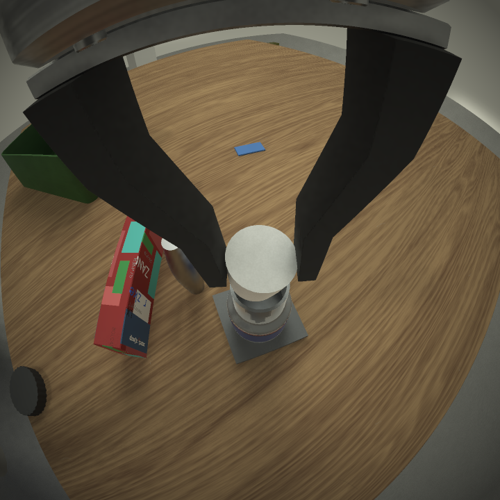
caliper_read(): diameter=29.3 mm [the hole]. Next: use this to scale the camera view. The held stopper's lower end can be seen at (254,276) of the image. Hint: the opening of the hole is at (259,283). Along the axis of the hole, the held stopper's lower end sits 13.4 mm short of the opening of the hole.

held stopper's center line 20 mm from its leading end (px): (261,260)
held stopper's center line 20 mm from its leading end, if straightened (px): (254,255)
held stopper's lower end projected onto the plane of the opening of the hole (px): (254,286)
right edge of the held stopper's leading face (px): (280,277)
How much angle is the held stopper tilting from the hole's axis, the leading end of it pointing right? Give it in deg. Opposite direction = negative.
-8.0
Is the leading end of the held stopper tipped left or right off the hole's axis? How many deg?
left, 8.0 degrees
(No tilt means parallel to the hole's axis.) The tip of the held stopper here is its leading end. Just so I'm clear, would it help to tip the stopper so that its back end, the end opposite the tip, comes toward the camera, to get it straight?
No
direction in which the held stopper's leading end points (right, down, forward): [-0.14, 0.43, 0.89]
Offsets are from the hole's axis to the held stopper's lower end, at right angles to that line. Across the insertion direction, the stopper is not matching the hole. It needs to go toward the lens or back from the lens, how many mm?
Back from the lens, 1.9 mm.
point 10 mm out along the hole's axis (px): (260,275)
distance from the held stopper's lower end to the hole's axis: 3.3 mm
